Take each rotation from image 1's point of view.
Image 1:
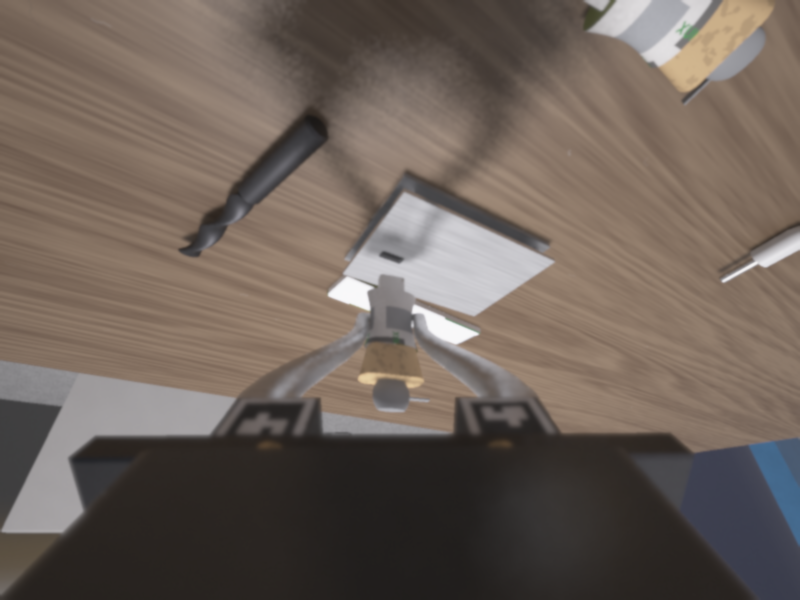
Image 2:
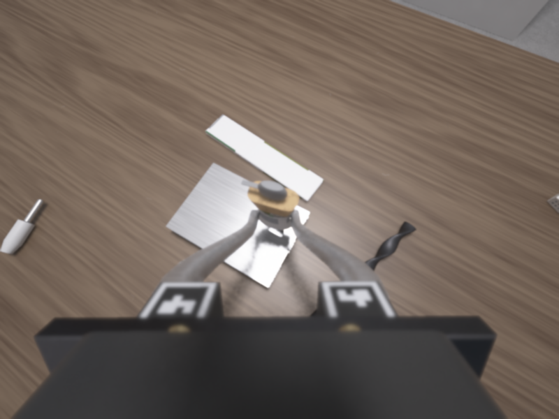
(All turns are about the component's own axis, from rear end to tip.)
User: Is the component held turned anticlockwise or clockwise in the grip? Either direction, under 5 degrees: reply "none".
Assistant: clockwise

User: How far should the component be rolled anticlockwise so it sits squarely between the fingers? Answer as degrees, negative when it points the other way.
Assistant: 17
